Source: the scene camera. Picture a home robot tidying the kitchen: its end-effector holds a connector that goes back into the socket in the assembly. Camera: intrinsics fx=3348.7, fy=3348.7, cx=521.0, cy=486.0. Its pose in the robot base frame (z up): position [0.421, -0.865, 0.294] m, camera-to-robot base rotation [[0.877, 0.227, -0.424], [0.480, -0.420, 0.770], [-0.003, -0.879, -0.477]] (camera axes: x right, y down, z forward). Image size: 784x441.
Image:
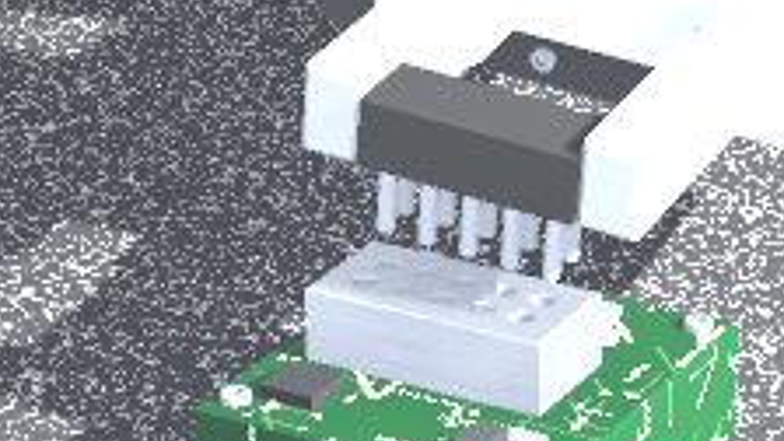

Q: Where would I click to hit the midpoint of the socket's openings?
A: (453, 290)
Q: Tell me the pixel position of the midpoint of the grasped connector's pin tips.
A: (477, 243)
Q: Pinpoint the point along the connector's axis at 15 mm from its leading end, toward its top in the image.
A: (483, 167)
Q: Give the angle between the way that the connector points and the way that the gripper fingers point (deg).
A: 90
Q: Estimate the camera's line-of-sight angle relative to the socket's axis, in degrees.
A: 65
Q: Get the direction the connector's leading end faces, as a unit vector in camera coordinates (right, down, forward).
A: [-0.08, 0.84, 0.54]
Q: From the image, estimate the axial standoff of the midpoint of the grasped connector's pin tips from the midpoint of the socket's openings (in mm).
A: 10.8
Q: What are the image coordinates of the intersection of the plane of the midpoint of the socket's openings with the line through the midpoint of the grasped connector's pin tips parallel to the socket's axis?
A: (477, 298)
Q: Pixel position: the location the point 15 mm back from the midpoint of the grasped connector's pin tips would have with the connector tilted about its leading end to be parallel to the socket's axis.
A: (476, 164)
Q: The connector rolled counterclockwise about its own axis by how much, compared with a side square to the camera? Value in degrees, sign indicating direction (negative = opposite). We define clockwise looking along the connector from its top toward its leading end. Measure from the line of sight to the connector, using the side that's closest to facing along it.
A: -22
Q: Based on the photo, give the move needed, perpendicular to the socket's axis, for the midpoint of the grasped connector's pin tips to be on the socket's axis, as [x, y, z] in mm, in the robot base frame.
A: [-5.6, 1.1, 0.0]
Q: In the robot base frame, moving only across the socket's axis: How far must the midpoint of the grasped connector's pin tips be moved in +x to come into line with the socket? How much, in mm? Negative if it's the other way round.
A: -5.6
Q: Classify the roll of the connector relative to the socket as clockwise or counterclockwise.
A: counterclockwise
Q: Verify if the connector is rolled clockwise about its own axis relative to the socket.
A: no
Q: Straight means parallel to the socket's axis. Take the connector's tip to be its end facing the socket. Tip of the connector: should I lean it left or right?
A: Right.
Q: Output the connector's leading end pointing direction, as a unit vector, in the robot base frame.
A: [-0.11, 0.03, -0.99]
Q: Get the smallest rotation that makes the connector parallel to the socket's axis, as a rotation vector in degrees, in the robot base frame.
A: [-2, -6, 0]
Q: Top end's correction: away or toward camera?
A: away
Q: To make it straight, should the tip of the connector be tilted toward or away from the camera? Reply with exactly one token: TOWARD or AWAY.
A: TOWARD
